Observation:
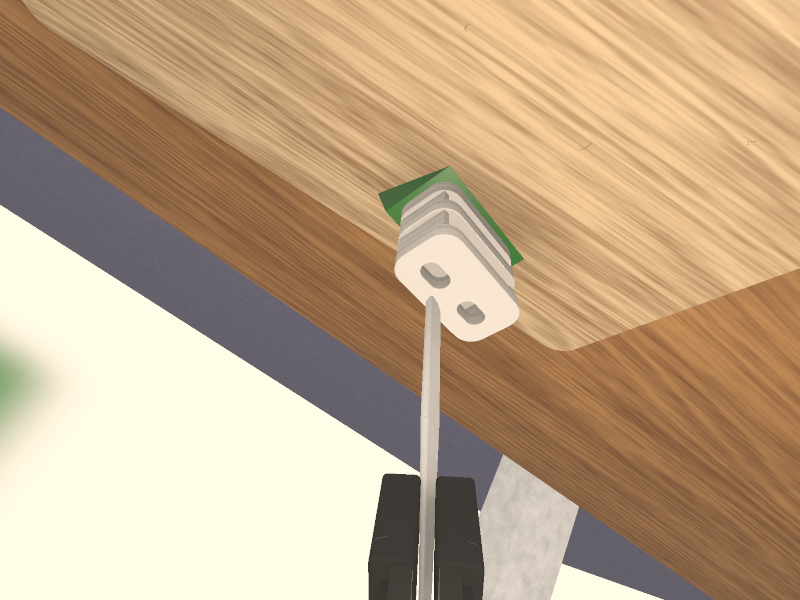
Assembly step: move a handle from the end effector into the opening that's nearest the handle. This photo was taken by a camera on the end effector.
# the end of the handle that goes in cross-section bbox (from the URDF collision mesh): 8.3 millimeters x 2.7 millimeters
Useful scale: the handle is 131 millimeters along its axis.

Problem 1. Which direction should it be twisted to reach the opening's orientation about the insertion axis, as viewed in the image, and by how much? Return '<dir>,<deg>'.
counterclockwise,9

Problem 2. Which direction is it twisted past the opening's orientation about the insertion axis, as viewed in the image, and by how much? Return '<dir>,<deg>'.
clockwise,9

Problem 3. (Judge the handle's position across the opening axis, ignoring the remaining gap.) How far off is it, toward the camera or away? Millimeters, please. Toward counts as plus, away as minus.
+1.3 mm

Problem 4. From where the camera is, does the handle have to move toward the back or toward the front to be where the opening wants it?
back

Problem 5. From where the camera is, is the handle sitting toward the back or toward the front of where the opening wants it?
front

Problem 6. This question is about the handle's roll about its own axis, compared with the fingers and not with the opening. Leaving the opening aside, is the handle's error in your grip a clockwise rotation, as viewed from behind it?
No

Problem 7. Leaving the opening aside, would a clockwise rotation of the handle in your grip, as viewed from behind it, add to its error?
No
